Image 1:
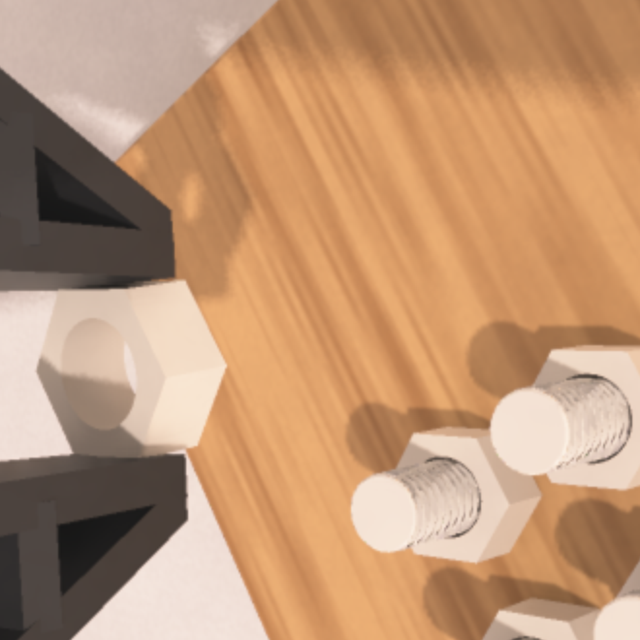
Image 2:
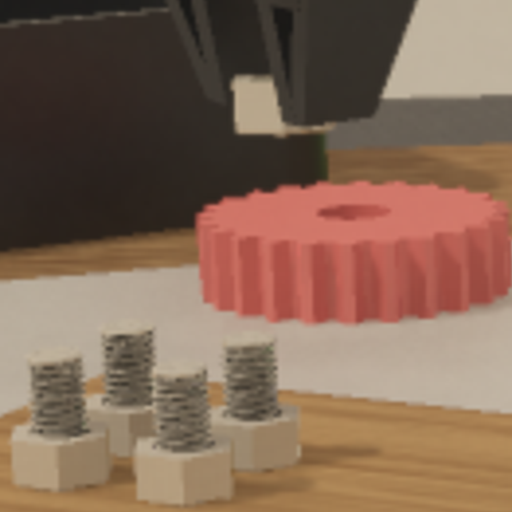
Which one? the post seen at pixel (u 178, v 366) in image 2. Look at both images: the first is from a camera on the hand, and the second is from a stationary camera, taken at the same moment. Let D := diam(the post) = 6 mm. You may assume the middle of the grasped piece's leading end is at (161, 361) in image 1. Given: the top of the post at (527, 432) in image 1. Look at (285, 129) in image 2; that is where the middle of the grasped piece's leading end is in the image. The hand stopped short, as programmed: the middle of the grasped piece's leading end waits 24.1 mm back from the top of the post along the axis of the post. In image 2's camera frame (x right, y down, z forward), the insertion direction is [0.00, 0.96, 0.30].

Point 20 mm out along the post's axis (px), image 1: (344, 472)
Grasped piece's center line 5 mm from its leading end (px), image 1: (98, 374)
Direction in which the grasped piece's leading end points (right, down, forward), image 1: [0.74, -0.18, 0.65]
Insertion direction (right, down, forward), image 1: [0.73, -0.12, 0.67]
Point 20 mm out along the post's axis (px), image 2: (167, 172)
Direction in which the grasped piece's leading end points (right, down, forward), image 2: [0.02, 0.97, 0.23]
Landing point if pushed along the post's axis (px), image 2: (297, 363)
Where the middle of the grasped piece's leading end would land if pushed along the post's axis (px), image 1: (397, 335)

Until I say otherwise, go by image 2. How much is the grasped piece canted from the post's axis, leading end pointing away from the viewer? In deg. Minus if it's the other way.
-4
